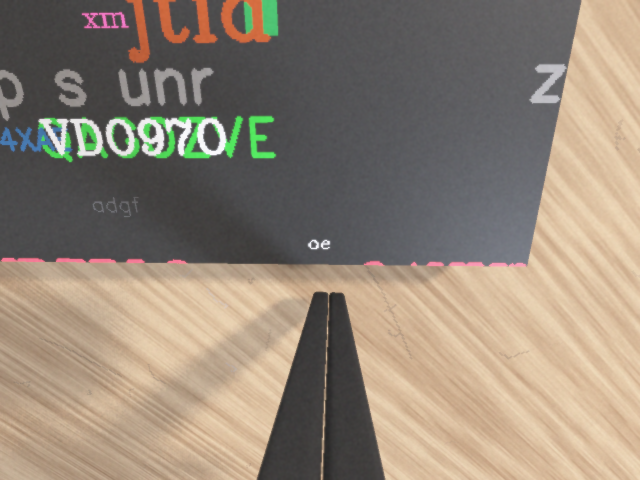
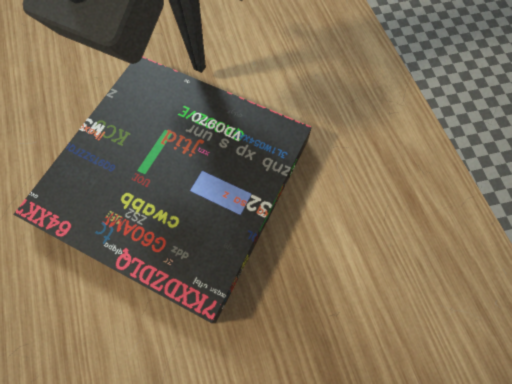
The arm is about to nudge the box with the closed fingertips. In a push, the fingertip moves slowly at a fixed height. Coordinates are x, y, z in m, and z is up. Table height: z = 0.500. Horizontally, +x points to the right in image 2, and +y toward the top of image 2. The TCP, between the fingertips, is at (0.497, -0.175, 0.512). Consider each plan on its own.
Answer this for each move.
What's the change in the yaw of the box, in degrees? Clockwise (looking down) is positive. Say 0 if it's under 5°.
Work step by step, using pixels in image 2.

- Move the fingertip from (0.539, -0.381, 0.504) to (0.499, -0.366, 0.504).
Center of mass: (172, 174)
Path: (247, 325) to (187, 302)
Looking along the push, its line passes 0.081 m left of the center of mass.
Pushing on the left turns it clockwise.
Answer: 11

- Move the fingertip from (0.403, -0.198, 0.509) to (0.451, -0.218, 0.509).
Center of mass: (172, 174)
Path: (88, 94) to (141, 114)
Looking along the push, its line passes 0.039 m left of the center of mass.
Pushing on the left turns it clockwise.
Answer: 9
